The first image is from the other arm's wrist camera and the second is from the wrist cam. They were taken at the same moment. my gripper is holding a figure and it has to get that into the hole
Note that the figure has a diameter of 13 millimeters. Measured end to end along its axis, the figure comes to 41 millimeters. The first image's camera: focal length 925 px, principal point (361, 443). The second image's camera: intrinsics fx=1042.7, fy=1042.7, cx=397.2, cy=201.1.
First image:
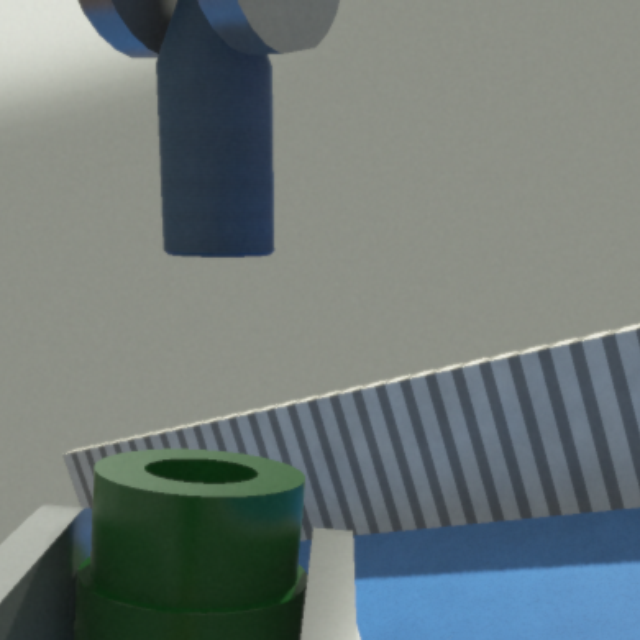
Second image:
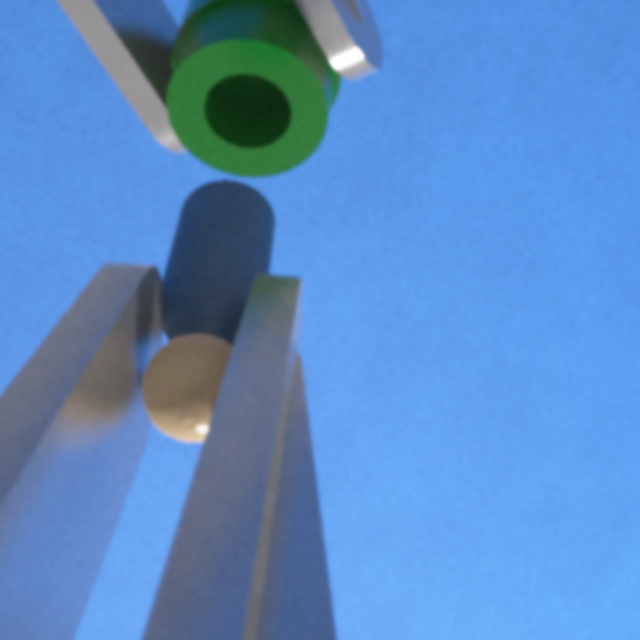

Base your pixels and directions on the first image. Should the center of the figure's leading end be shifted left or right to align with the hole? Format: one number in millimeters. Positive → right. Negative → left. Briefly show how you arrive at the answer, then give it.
Leading end at (219, 254), hole at (201, 470)
Gap along the axis ≈ 26.0 mm
Pushed straight in, it lands at (206, 468)
Its miss has a component of 4.1 px right
Scale that way ≈ 8.27 px/mm
Offset = 4.1 / 8.27 = 0.5 mm
=> -0.5
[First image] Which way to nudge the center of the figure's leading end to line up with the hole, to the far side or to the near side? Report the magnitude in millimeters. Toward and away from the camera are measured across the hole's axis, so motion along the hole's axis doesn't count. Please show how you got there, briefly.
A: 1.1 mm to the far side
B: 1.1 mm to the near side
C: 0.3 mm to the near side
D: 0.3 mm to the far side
The first image: leading end at (219, 254), hole at (201, 470)
The second image: leading end at (228, 218), hole at (247, 112)
Let g be the gap along the axis, d the offset away from the first image's camera, and s the offset to the right in the first image
s ≈ 0.5 mm
In the first image it looks 25.6 mm out along the axis: 0.98 g + 0.22 d = 25.6
In the second image it looks 0.5 mm across the axis (right is positive): 0.75 d - 0.66 s = 0.5
Solving: g = 25.9 mm, d = 1.1 mm
=> B
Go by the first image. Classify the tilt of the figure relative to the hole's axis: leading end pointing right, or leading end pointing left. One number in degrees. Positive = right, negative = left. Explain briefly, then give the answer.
Leading end at (219, 254)
20 mm back along its center line: (214, 73)
If it were straight, that would be at (230, 76)
The difference has a component of 15.8 px left
At about 8.96 px/mm, that's 15.8 / 8.96 = 1.8 mm
Its back end leans asin(1.8 / 20) = 5° that way, so its leading end points right
=> 5
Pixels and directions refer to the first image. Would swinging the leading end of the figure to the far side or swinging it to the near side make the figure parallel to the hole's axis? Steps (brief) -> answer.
If it were straight, the figure would be seen about 90° from end-on
It's seen about 87° from end-on
Its back end leans 90 - 87 = 3° to the near side, so its leading end points to the far side
=> near side
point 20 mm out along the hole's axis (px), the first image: (212, 305)
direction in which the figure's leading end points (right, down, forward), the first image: [-0.01, 0.97, 0.25]
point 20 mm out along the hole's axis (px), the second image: (231, 186)
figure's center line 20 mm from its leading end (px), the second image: (211, 306)
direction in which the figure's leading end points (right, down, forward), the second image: [-0.04, -0.51, 0.86]
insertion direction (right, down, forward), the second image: [0.00, -0.60, 0.80]
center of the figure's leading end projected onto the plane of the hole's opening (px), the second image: (249, 118)
